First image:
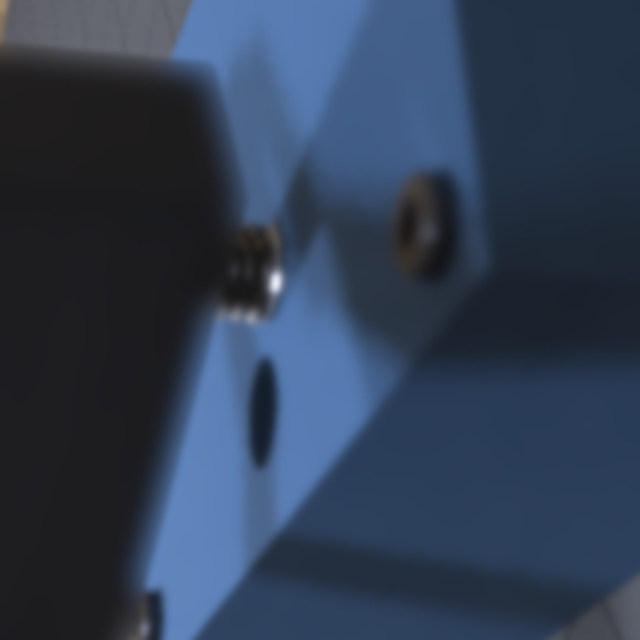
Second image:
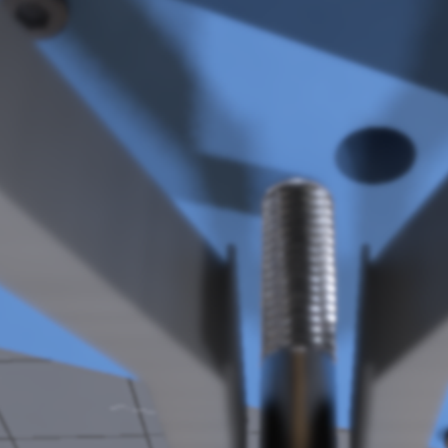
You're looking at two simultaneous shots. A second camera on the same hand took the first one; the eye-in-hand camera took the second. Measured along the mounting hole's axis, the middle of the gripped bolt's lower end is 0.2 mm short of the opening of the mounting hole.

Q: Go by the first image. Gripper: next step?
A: Move the gripped bolt 11 mm down in the image. Then slide it straight in.
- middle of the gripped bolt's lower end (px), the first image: [270, 273]
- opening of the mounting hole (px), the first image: [262, 412]
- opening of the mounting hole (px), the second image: [375, 156]
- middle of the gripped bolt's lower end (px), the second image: [298, 200]
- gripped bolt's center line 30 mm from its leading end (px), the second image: [298, 431]
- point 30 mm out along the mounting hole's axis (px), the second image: [385, 393]
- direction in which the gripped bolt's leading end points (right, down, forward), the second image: [0.00, -0.87, 0.48]
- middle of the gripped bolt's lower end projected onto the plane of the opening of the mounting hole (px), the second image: [298, 199]
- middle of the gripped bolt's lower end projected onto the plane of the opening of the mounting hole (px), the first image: [272, 274]
